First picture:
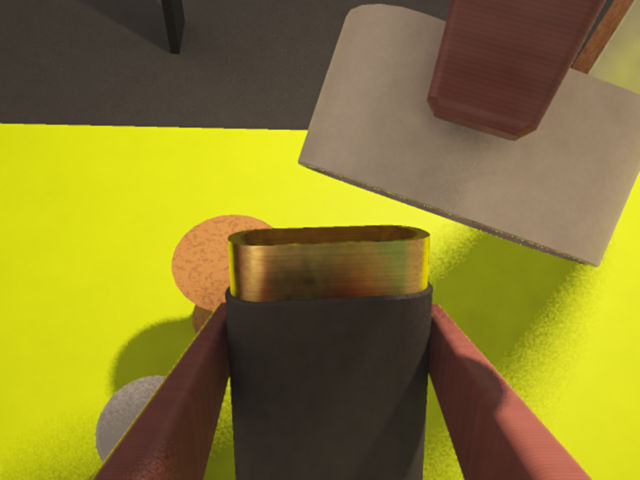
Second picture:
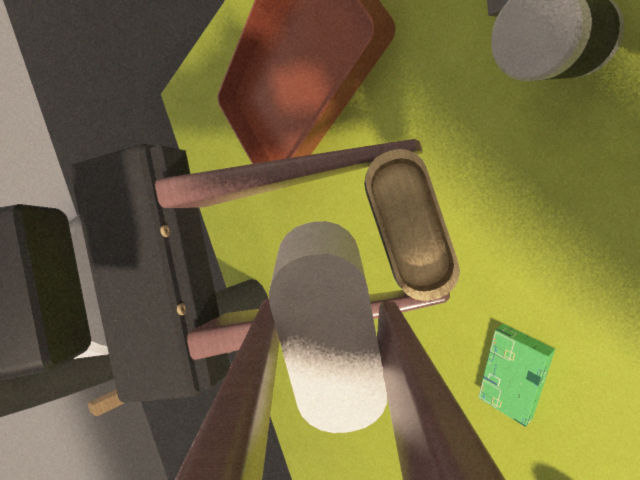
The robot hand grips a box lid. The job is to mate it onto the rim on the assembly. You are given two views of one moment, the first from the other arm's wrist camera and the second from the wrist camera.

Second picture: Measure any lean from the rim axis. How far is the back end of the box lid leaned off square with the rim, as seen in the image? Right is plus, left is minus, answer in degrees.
9°

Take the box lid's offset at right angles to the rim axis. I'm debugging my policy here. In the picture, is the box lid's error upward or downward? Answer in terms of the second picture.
Downward

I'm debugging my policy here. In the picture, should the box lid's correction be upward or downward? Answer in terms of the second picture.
Upward

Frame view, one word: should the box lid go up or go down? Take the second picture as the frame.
up

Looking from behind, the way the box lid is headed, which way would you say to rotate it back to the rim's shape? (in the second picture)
Counterclockwise.

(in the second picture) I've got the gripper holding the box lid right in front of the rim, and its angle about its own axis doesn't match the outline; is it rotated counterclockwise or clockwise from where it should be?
It's rotated 9° clockwise from where it should be.

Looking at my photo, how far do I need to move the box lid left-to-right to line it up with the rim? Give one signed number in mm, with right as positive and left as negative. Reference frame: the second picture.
+25.3 mm

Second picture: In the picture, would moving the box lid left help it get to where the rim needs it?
No

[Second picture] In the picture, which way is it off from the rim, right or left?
left

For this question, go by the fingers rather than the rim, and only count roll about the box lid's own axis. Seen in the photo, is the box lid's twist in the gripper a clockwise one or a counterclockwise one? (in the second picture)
It's a counterclockwise twist.

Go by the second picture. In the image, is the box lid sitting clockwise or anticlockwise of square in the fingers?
anticlockwise

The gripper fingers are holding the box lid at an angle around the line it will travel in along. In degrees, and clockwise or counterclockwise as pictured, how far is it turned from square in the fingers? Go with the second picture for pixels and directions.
13 degrees, counterclockwise

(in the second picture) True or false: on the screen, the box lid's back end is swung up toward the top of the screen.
False

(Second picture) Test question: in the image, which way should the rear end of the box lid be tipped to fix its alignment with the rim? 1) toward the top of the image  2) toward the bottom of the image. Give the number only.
1
